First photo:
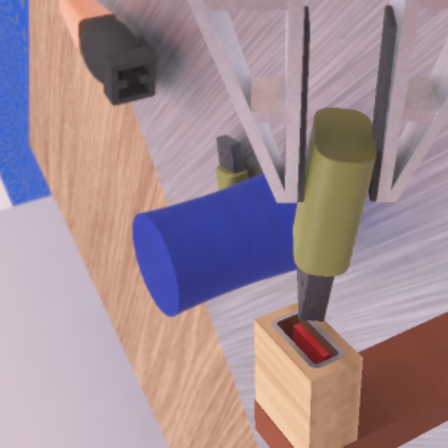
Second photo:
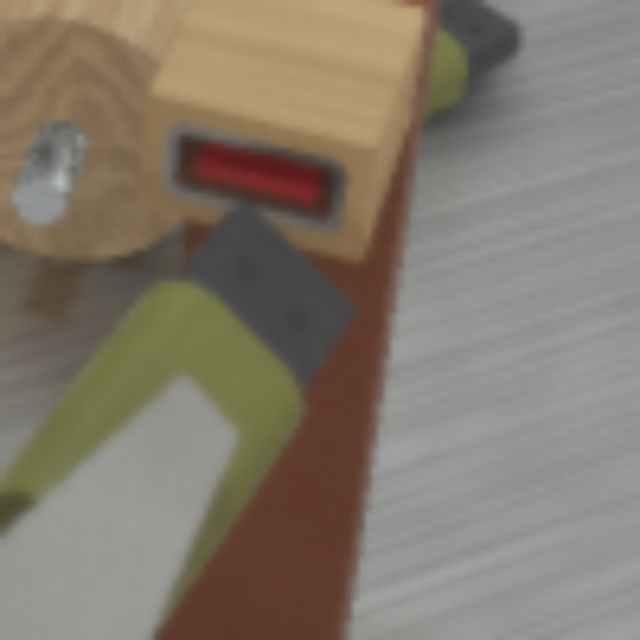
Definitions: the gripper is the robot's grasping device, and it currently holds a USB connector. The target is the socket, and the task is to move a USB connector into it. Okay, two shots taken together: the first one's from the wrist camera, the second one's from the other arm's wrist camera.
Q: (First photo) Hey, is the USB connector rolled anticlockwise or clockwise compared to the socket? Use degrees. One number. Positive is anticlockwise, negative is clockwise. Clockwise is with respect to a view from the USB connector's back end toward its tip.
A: -31

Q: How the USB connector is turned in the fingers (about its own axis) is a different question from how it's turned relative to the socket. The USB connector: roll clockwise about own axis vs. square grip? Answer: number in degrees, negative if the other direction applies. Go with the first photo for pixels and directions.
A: 1

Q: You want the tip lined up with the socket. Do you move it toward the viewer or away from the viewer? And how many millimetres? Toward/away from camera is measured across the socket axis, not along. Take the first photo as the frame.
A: 5 mm toward

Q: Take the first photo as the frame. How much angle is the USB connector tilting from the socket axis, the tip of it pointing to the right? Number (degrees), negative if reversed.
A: -7

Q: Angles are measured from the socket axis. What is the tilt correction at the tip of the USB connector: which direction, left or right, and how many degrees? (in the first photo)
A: Right, 7°

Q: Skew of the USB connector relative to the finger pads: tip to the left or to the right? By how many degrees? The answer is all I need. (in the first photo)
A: 7° left

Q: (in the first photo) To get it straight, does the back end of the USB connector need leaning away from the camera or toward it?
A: Away from the camera

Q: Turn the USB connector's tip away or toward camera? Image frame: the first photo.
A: toward
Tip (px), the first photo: x=309, y=295
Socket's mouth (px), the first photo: x=307, y=338
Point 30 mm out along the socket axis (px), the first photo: x=310, y=193
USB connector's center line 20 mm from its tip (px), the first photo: x=327, y=212
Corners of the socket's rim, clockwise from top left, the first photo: x=275, y=323, x=299, y=313, x=340, y=354, x=315, y=365
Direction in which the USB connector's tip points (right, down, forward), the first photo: [-0.11, 0.78, 0.62]
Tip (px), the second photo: x=287, y=266
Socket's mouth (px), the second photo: x=254, y=177
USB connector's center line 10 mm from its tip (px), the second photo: x=230, y=344
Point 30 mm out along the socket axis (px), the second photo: x=145, y=435
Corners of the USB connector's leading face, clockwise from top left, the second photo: x=214, y=224, x=246, y=195, x=361, y=308, x=328, y=336
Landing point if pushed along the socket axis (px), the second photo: x=302, y=226
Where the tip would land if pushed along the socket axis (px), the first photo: x=309, y=318
